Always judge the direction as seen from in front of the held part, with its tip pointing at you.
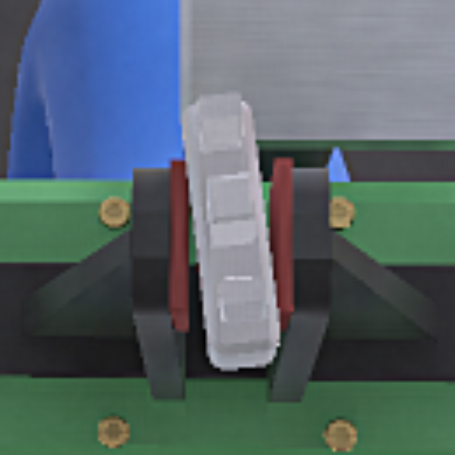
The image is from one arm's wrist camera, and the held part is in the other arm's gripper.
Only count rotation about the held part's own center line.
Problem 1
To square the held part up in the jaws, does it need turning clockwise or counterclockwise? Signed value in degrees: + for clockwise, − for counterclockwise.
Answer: 7
